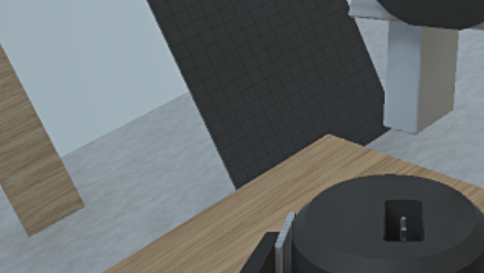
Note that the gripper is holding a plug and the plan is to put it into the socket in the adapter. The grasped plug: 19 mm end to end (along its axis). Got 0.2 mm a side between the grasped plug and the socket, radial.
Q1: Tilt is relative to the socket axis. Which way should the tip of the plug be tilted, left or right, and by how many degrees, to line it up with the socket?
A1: Right, 2 degrees
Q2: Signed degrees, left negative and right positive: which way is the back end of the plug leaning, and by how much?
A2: +2°
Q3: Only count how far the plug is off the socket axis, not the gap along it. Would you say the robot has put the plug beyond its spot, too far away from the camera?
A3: No
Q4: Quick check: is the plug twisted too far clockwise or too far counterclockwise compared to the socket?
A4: clockwise
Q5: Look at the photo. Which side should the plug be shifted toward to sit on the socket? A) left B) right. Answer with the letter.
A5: A
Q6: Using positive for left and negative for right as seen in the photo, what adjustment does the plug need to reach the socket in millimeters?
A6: +2 mm
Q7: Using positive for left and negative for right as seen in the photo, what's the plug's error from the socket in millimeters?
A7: -2 mm
